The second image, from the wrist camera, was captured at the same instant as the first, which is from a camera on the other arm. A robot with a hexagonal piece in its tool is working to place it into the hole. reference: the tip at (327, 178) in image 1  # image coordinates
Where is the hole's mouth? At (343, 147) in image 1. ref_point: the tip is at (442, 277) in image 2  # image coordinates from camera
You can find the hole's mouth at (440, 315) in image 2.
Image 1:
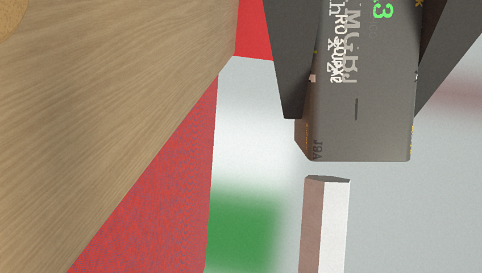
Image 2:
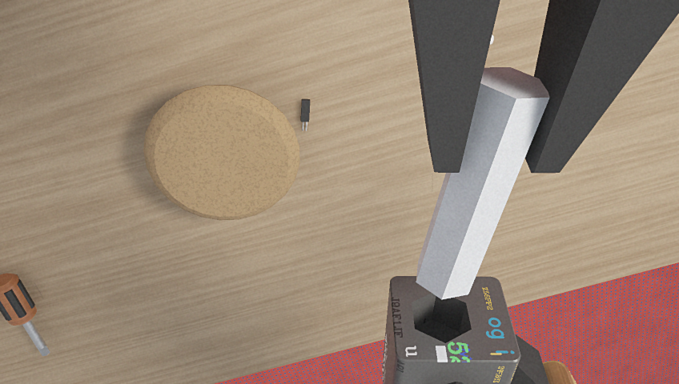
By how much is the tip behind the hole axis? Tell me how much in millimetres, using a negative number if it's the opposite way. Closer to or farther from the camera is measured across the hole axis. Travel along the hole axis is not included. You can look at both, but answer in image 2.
4.8
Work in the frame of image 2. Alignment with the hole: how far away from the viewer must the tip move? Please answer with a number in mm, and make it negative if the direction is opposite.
-4.8
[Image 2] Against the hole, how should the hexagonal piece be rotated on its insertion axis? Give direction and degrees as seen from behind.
Anticlockwise 10°
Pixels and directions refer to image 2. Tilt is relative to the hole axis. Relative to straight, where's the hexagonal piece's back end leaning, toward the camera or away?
It's leaning away from the camera.
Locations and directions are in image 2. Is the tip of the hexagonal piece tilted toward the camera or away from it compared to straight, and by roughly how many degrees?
Toward the camera, 6°
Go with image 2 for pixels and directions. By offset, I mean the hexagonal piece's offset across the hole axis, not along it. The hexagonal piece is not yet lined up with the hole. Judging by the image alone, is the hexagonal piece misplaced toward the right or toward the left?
Toward the left
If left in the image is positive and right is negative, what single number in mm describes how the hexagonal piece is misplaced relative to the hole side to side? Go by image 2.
+1.7 mm
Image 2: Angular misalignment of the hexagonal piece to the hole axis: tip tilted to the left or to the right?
Left
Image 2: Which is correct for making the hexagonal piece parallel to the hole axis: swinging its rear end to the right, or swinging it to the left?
Left
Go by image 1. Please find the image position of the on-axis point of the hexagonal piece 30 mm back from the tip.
(321, 259)
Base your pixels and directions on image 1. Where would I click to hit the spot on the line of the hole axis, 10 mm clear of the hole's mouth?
(342, 174)
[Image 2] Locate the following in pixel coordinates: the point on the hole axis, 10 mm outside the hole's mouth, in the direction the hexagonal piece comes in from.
(445, 294)
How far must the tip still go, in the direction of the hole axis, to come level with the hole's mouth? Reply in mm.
11.6 mm
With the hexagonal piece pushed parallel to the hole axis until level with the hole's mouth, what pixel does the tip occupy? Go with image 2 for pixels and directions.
(437, 302)
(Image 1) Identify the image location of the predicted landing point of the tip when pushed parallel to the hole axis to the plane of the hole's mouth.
(329, 147)
